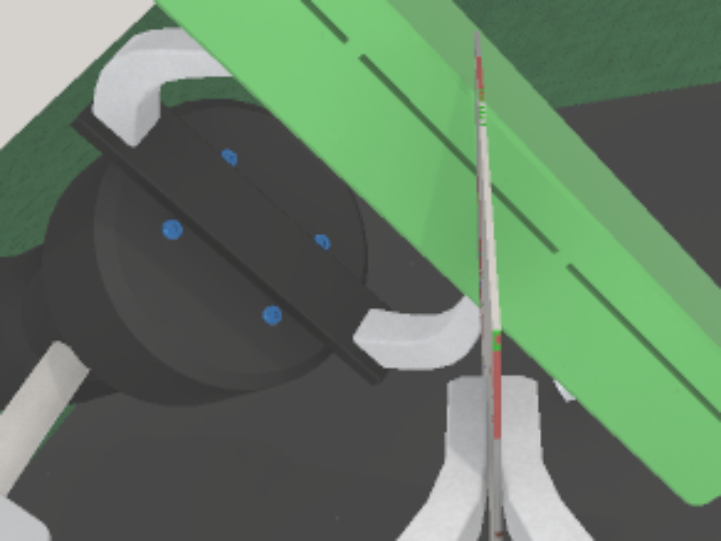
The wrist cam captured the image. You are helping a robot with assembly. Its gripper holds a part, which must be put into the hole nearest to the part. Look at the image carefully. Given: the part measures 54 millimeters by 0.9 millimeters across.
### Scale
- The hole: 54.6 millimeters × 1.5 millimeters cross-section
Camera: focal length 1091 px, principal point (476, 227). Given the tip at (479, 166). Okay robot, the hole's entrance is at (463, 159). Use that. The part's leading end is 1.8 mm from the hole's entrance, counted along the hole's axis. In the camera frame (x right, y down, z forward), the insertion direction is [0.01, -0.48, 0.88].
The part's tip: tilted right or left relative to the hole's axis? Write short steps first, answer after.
Tip at (479, 166)
50 mm back along its center line: (488, 329)
If it were straight, that would be at (477, 312)
The difference has a component of 10.9 px right
At about 6.78 px/mm, that's 10.9 / 6.78 = 1.6 mm
Its rear end leans asin(1.6 / 50) = 2° that way, so its tip points left
Answer: Left
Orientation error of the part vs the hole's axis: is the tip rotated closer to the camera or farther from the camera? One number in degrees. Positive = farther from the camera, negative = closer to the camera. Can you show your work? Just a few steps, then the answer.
Tip at (479, 166)
50 mm back along its center line: (488, 329)
If it were straight, that would be at (477, 312)
The difference has a component of 17.0 px farther from the camera
At about 5.7 px/mm, that's 17.0 / 5.7 = 3.0 mm
Its rear end leans asin(3.0 / 50) = 3° that way, so its tip points closer to the camera
Answer: -3
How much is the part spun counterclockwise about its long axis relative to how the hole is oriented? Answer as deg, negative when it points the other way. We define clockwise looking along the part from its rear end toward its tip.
-41
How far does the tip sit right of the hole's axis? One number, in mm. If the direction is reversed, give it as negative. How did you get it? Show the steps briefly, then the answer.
Tip at (479, 166), hole at (463, 159)
Gap along the axis ≈ 1.8 mm
Pushed straight in, it lands at (479, 162)
Its miss has a component of 15.9 px right
Scale that way ≈ 5.31 px/mm
Offset = 15.9 / 5.31 = 3.0 mm
Answer: 3.0
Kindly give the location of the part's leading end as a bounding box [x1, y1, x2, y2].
[474, 37, 483, 279]
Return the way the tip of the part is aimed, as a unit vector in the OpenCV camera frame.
[-0.02, -0.53, 0.85]
